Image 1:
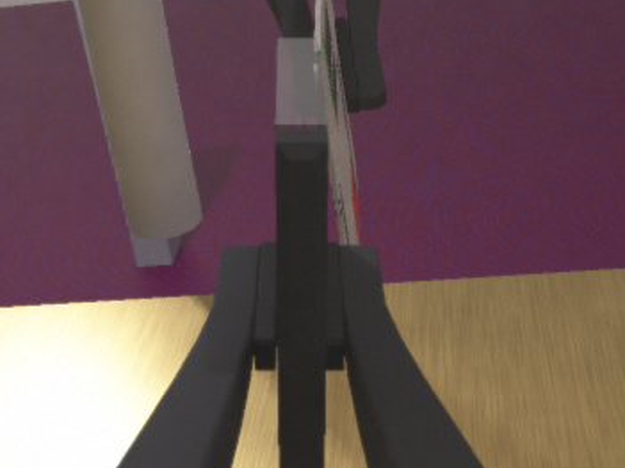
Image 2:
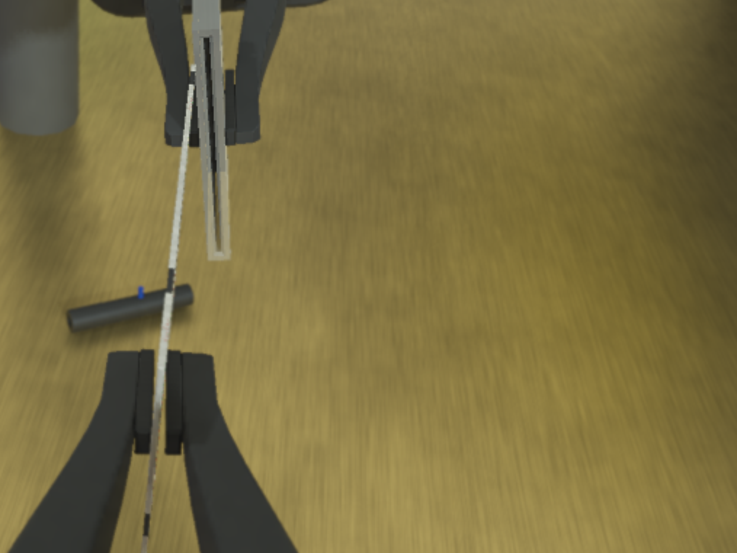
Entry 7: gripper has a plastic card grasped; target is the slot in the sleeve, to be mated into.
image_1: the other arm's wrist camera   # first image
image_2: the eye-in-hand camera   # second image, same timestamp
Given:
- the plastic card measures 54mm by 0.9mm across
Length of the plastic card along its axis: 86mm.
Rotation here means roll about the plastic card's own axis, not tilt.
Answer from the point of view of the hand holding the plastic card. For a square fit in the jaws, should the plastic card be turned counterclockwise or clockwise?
counterclockwise

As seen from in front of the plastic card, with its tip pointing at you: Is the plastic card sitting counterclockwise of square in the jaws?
yes
